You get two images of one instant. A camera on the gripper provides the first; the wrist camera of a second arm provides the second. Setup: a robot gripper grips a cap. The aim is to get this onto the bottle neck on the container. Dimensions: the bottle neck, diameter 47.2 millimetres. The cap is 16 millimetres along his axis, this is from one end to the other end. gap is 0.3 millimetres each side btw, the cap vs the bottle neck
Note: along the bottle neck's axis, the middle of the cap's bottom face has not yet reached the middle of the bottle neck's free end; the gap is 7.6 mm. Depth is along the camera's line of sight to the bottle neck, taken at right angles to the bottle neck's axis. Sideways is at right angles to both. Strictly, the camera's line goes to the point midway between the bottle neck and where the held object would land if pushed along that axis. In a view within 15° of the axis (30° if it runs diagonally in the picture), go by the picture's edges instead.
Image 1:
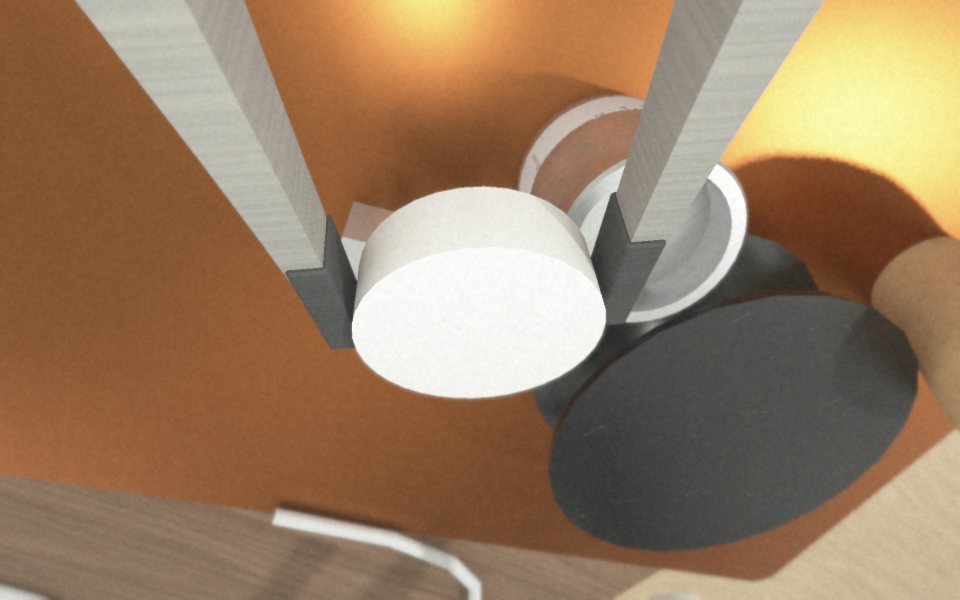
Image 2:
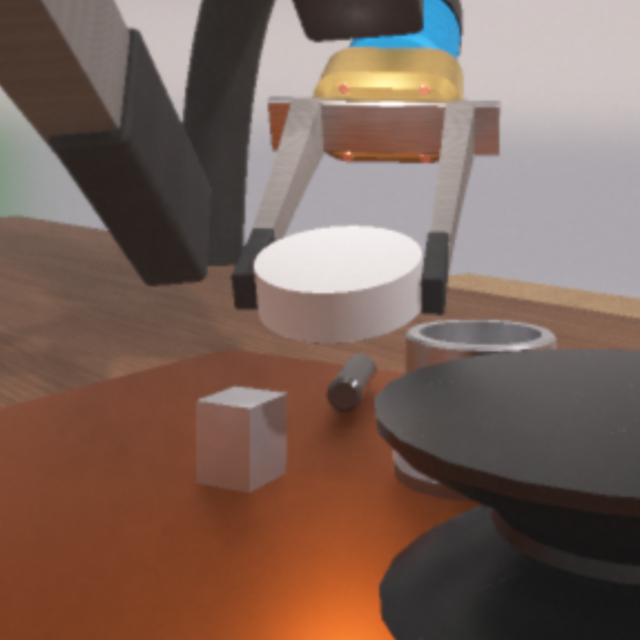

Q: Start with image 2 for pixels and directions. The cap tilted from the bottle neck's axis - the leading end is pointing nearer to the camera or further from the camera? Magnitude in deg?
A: further, 17°

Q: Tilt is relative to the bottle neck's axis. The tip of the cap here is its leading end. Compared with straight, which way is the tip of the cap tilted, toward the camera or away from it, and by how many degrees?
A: Away from the camera, 17°

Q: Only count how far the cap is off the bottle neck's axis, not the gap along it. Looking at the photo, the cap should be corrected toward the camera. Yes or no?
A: Yes

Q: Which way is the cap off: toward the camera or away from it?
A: Away from the camera, 3.6 mm.
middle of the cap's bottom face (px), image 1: (475, 278)
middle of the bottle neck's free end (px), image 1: (652, 246)
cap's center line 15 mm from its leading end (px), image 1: (479, 331)
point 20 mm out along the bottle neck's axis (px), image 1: (688, 289)
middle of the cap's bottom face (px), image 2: (342, 304)
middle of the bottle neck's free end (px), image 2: (480, 332)
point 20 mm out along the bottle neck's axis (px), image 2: (482, 268)
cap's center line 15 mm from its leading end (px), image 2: (338, 260)
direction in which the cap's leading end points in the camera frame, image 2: [0.02, 0.94, 0.33]
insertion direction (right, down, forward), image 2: [-0.02, 1.00, 0.04]
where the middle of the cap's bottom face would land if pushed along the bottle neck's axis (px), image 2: (341, 328)
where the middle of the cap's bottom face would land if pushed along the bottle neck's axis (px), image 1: (472, 261)

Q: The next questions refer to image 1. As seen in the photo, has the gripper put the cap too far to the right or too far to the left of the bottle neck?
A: It has put it too far to the left.

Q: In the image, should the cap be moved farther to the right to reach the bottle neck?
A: Yes
